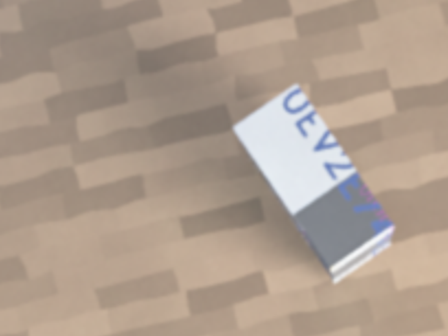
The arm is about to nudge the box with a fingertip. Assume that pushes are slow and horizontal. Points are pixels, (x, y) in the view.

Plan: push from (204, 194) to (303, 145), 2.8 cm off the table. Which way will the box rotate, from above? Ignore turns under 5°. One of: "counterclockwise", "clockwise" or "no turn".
clockwise
